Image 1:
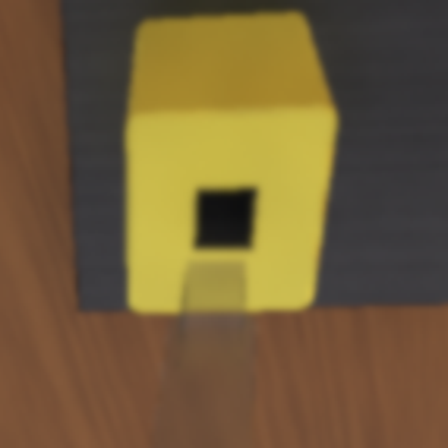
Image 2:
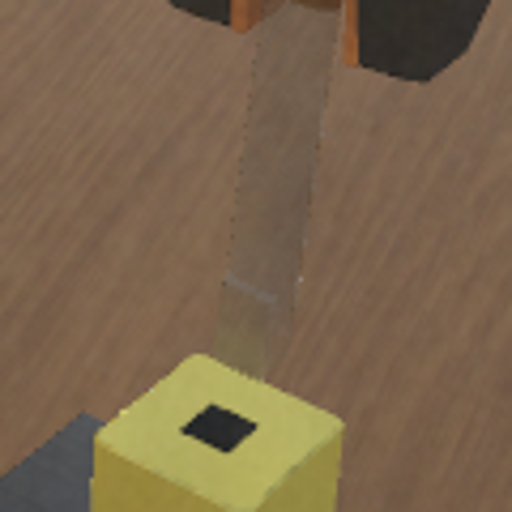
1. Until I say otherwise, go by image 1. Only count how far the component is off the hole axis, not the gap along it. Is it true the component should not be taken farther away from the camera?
Yes
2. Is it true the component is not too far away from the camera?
No
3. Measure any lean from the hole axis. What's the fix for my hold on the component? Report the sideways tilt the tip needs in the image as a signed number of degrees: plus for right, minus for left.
-3°
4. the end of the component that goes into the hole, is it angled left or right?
right
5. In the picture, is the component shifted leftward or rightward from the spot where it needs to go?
It's shifted leftward.
